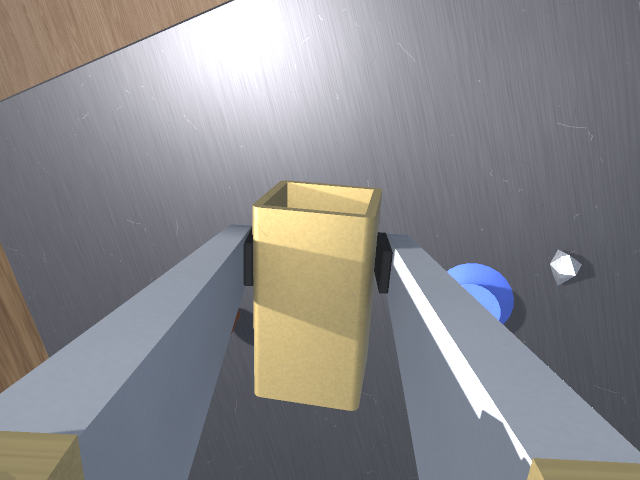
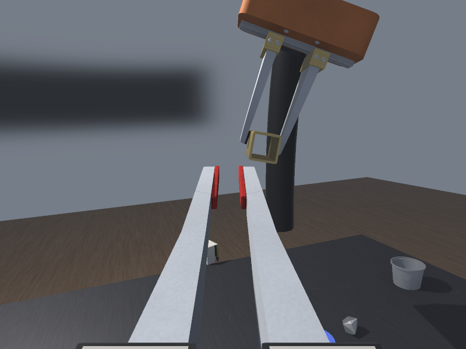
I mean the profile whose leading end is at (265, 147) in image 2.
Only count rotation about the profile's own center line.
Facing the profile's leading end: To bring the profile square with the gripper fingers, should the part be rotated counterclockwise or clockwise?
Clockwise
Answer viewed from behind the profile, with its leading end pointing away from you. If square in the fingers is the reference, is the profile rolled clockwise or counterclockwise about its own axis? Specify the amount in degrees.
10° clockwise
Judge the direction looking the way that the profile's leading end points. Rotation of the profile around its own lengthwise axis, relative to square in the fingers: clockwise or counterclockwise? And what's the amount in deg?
10° clockwise
